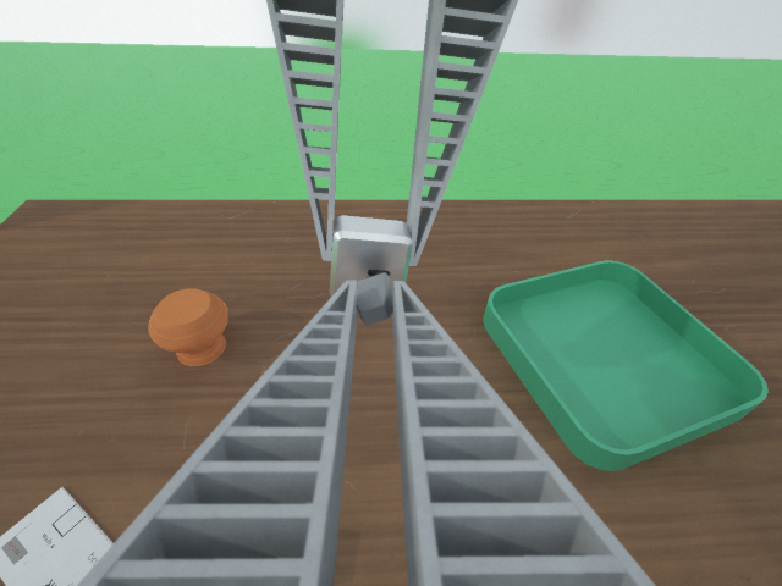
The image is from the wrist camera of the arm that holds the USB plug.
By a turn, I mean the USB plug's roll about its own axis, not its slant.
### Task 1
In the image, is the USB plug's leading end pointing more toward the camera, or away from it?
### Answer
Away

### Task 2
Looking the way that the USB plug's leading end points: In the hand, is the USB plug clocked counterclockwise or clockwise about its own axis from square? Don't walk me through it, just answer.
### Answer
Counterclockwise

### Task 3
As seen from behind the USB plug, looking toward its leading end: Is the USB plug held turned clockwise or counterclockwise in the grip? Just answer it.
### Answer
Counterclockwise
